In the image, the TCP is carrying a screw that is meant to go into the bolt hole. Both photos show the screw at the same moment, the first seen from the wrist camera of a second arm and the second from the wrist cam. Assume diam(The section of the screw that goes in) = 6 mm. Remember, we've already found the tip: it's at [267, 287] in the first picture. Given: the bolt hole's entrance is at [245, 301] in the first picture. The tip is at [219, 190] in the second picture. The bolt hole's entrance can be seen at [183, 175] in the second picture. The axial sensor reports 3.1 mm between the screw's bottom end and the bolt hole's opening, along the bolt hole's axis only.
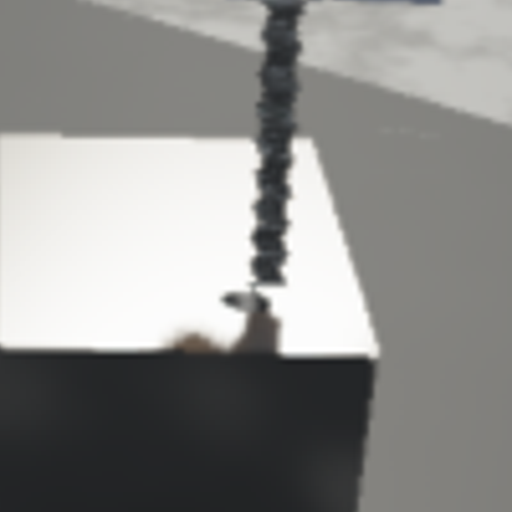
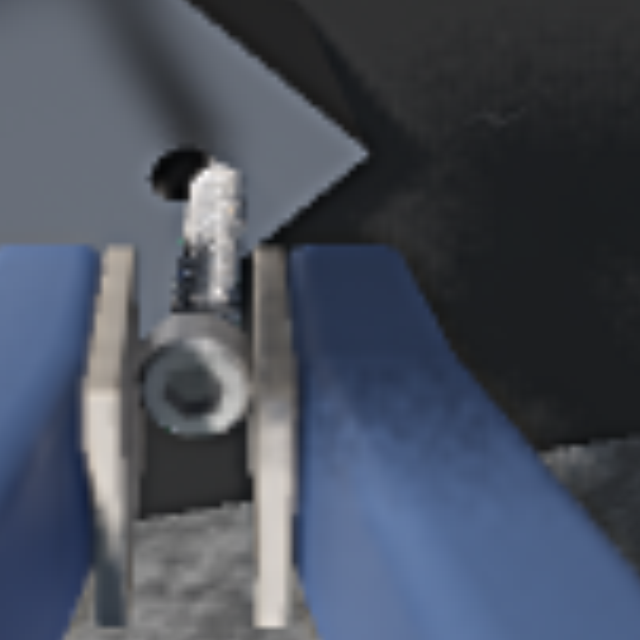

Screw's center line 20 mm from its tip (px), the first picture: [276, 129]
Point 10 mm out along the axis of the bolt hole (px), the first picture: [252, 230]
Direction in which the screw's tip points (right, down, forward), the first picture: [-0.03, 0.99, 0.13]
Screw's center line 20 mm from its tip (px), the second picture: [208, 275]
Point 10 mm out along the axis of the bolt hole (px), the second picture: [202, 235]
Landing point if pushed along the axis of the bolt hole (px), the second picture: [213, 172]
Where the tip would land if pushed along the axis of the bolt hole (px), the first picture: [264, 309]
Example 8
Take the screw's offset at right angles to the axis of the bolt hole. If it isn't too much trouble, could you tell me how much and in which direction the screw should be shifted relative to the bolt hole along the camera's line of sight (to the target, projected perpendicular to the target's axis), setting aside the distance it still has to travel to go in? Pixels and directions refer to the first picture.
2.0 mm away from the camera
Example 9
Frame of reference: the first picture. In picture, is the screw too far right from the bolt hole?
Yes
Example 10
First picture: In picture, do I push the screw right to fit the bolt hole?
No
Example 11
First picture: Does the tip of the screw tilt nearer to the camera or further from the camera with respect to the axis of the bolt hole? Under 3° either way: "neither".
Nearer
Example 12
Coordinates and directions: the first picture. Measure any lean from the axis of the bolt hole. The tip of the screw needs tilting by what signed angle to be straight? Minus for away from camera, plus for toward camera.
-22°
